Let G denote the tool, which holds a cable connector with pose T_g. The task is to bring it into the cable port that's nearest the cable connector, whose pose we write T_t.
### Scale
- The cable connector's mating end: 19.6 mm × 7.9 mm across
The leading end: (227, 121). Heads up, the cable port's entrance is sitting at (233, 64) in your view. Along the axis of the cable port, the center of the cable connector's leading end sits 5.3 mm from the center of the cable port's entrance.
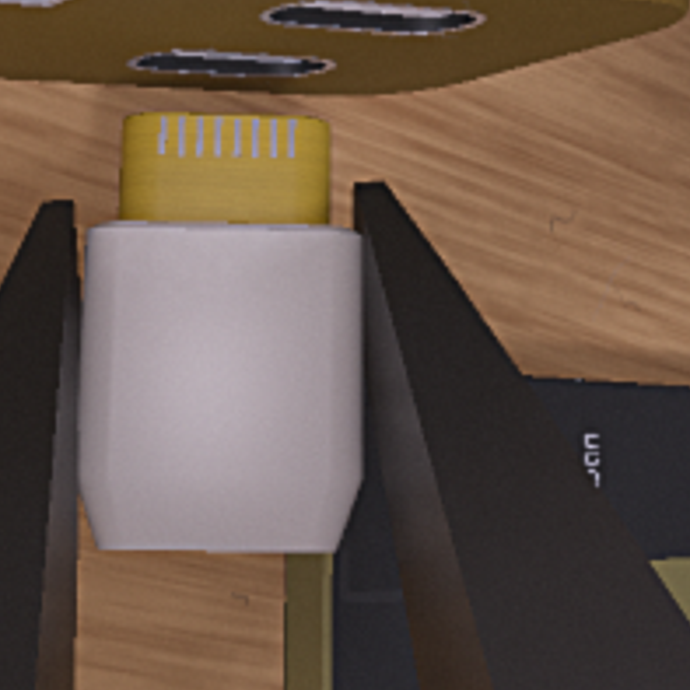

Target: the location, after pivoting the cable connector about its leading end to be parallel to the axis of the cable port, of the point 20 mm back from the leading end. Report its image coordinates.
(238, 341)
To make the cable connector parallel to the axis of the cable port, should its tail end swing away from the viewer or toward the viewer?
away
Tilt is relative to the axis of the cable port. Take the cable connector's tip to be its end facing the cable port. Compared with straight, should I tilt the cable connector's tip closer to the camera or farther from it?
Closer to the camera.
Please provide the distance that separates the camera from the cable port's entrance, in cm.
16.8 cm
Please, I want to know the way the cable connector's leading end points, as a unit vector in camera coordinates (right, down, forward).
[0.01, -0.95, 0.32]
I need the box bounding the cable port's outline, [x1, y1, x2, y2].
[137, 52, 327, 75]
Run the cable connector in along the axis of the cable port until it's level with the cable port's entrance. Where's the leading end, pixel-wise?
(224, 65)
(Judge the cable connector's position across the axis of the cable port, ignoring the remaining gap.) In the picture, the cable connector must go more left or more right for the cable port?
More right
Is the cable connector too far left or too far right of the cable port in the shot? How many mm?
Left, 0.9 mm
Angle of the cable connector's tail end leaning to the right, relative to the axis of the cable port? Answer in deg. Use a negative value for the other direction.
-4.4
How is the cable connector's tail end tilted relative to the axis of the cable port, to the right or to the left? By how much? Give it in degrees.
4.4° left
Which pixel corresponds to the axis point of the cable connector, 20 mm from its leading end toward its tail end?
(221, 341)
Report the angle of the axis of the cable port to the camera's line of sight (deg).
79.7
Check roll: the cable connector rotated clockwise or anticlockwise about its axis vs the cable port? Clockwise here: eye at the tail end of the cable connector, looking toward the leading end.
anticlockwise
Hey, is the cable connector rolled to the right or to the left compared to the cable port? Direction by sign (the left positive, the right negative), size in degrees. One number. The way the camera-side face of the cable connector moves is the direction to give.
31.8
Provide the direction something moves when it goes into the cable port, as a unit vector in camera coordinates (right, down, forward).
[-0.06, -0.96, 0.27]
